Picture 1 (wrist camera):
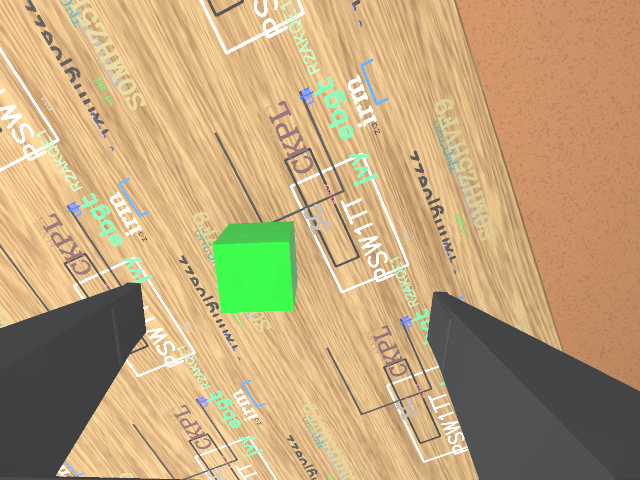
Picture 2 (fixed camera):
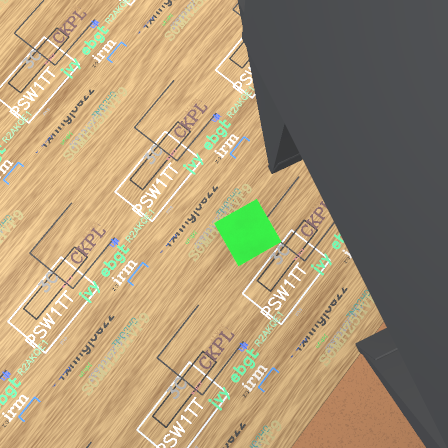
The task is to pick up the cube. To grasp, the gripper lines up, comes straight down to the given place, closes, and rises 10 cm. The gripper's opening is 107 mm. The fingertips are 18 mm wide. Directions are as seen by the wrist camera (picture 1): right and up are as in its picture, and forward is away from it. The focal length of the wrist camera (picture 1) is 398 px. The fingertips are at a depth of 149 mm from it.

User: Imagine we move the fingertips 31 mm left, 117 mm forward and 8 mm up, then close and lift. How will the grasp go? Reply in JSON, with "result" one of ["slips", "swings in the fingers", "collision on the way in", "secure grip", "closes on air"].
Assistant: {"result": "secure grip"}
